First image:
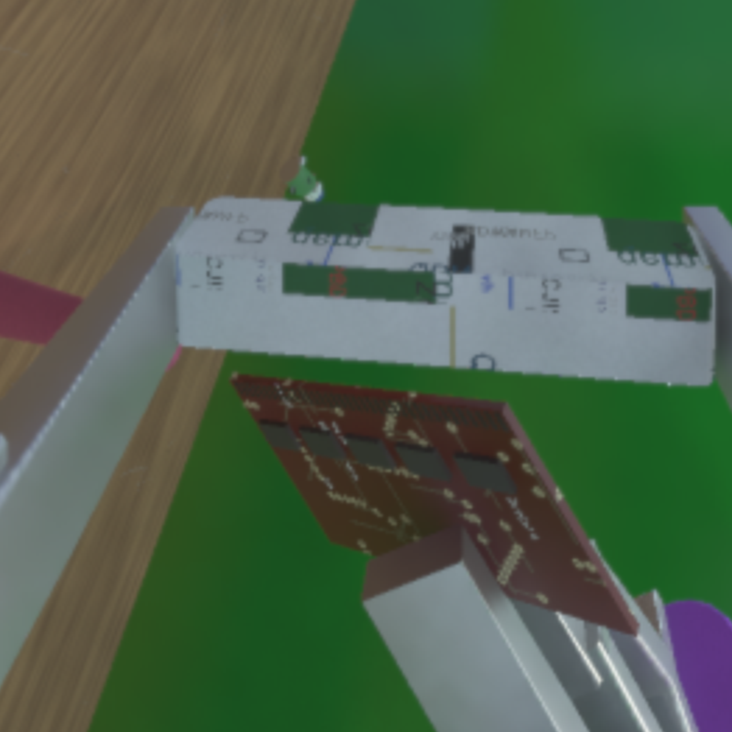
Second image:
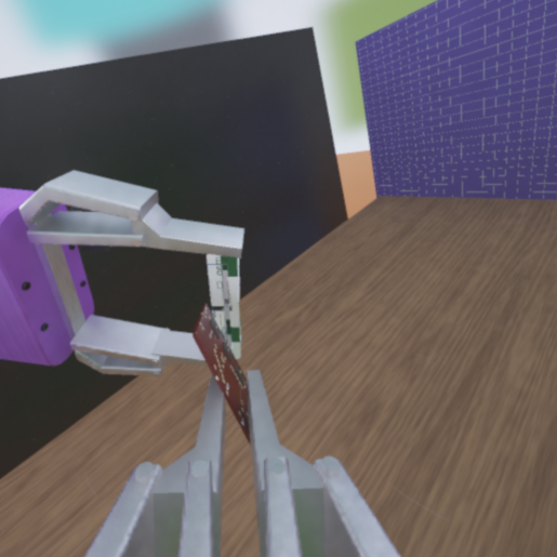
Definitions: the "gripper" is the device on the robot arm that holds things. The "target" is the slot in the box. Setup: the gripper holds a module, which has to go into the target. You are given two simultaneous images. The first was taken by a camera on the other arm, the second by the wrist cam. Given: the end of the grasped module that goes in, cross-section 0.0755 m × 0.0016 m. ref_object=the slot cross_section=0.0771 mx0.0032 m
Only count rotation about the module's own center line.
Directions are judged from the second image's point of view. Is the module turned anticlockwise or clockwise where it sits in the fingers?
Anticlockwise

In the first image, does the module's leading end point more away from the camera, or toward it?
Toward

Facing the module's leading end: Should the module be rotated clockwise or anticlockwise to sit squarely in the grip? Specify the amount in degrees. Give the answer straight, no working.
26.5 degrees anticlockwise
